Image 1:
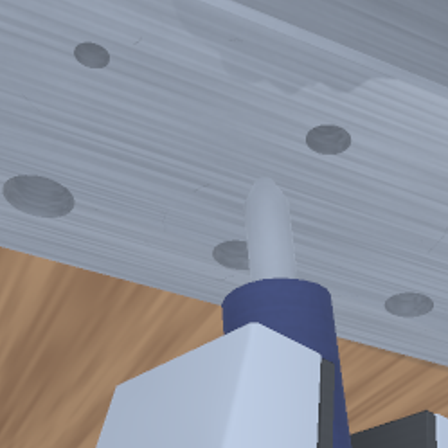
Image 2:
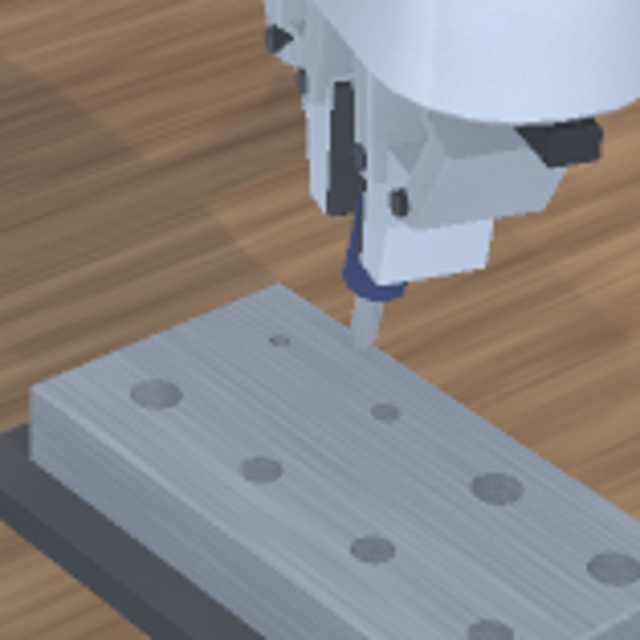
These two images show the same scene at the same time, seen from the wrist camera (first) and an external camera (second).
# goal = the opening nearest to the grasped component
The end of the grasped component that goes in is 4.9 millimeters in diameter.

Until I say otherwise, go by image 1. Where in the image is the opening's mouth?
(328, 140)

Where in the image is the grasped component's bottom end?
(263, 182)

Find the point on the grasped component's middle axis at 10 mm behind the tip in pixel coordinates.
(272, 261)

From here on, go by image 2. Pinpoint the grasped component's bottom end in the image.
(360, 346)

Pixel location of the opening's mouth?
(385, 412)

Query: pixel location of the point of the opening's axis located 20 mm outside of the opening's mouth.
(392, 316)

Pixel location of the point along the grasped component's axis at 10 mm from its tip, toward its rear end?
(369, 302)

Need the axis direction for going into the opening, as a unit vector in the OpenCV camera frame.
[-0.07, 0.78, 0.62]

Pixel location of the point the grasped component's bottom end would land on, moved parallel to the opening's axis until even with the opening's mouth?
(357, 391)

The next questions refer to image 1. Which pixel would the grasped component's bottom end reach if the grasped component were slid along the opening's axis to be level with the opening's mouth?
(269, 116)

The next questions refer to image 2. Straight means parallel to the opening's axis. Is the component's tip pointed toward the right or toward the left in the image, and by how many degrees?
Toward the left, 7°

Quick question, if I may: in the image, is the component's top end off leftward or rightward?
It is off 7° rightward.

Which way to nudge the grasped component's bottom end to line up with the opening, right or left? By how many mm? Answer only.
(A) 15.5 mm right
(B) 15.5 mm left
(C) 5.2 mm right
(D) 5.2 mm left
C

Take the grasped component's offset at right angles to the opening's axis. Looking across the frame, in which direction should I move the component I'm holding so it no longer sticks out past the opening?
To the right.

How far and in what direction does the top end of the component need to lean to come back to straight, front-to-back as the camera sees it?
7° away from the camera

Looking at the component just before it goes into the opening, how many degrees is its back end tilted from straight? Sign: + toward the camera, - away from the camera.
+7°

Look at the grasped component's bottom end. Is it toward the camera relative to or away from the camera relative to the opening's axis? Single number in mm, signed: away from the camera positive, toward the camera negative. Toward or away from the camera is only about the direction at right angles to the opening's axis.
5.9
